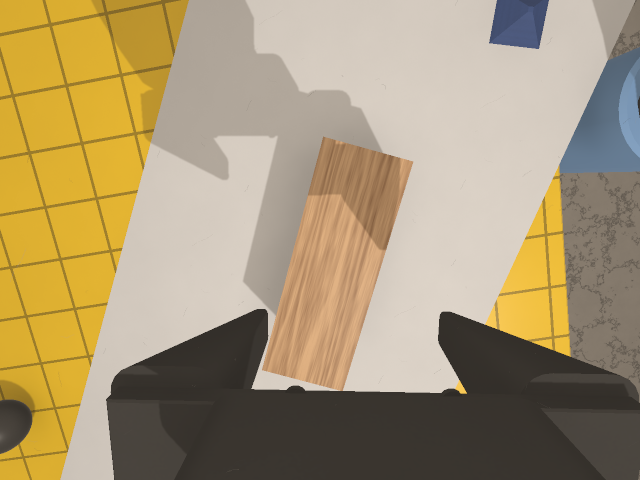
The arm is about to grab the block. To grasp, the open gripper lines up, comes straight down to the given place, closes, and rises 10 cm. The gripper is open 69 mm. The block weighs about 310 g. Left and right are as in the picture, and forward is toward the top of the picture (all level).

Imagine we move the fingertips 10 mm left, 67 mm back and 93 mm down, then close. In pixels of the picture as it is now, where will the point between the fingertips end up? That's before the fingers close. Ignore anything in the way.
(327, 364)

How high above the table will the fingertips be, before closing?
42 mm

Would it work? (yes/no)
no
